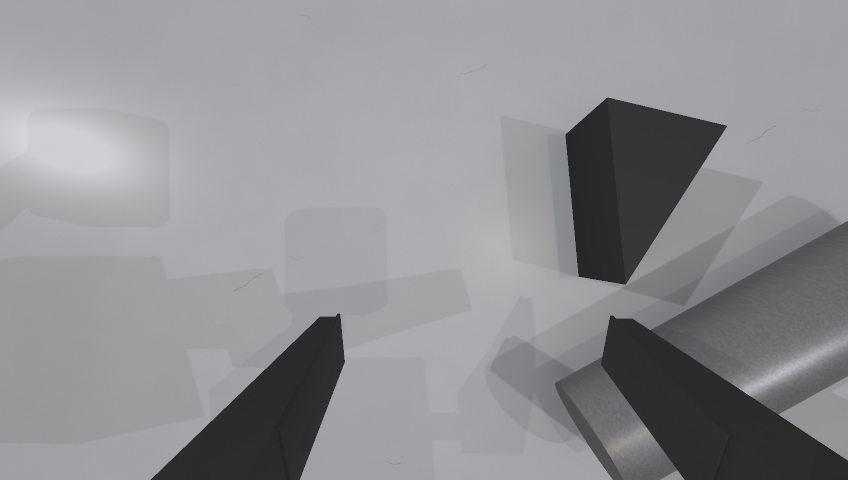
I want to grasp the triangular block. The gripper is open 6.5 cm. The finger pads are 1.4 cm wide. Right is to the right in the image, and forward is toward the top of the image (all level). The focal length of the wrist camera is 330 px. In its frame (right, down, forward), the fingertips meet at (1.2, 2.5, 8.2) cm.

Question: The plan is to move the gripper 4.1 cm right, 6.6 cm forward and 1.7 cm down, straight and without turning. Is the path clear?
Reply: No

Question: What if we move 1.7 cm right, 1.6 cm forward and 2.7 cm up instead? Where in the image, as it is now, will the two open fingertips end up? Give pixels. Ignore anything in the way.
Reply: (400, 283) and (793, 284)

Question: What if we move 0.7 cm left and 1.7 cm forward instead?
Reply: (315, 270) and (574, 271)

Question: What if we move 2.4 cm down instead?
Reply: (362, 319) and (565, 320)
